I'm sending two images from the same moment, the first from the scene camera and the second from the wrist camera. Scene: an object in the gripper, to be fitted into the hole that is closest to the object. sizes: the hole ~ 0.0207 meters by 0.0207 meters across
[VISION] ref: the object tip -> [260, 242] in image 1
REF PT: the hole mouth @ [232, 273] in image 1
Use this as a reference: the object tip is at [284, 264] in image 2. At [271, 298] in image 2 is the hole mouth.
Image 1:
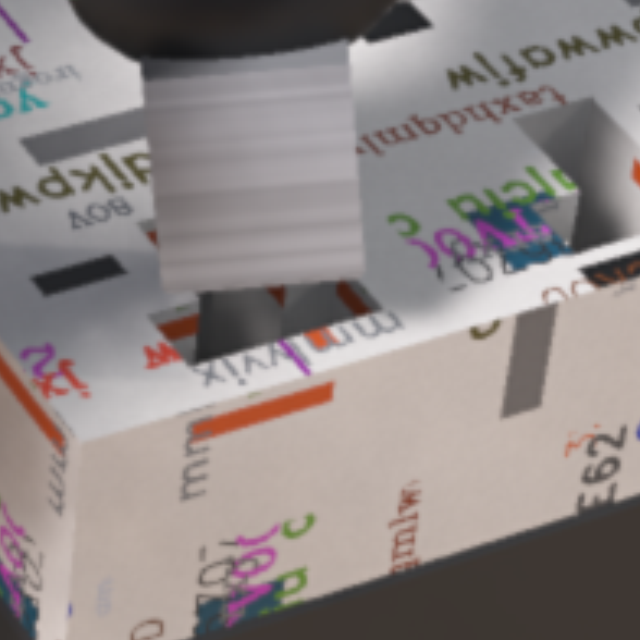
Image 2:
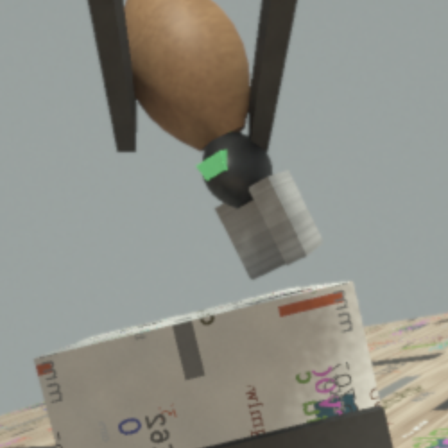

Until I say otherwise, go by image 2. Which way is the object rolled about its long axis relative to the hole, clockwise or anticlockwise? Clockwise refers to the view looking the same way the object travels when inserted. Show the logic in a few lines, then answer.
Across its bottom, its midline runs from [256, 277] to [314, 249]
Matched to the hole, that would run from [255, 279] to [314, 248]
So it's rolled about 28° clockwise
So: clockwise
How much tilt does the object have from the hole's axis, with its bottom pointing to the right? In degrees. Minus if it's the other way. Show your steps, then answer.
Bottom at [284, 264]
50 mm back along its center line: [196, 85]
If it were straight, that would be at [240, 71]
The difference has a component of 45.8 px to the left
At about 4.0 px/mm, that's 45.8 / 4.0 = 11.4 mm
Its rear end leans asin(11.4 / 50) = 13° that way, so its bottom points to the right
So: +13
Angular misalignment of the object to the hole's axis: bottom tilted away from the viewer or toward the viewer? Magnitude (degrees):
5 degrees away
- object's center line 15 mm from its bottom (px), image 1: [247, 91]
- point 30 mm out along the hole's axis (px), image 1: [260, 5]
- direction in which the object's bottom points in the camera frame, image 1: [0.07, 0.83, 0.55]
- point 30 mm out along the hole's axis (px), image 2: [245, 184]
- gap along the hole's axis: 7.7 mm
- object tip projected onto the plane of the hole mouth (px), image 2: [291, 293]
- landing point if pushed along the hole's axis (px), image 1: [253, 308]
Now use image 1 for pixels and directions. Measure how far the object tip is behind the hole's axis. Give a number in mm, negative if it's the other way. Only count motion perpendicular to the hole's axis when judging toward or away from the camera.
-4.8
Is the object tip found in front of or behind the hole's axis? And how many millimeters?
4.8 mm in front
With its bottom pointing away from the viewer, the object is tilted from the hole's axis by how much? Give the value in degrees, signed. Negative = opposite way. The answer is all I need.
-10
